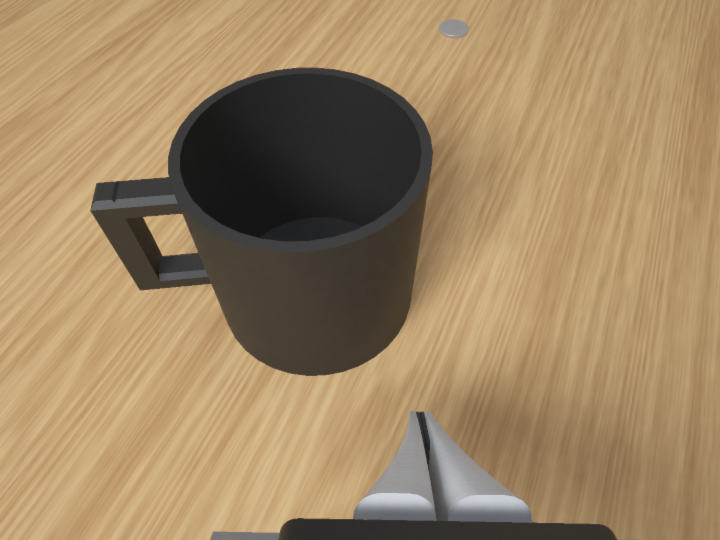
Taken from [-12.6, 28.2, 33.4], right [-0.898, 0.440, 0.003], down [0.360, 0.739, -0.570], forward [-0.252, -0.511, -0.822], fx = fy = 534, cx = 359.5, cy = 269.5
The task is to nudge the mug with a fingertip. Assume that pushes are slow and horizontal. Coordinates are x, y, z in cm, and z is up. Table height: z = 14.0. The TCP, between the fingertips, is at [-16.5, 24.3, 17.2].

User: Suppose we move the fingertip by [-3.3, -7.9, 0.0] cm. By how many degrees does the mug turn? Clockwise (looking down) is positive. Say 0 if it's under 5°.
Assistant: -34

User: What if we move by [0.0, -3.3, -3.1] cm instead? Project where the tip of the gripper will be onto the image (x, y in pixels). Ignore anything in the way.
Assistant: [368, 379]
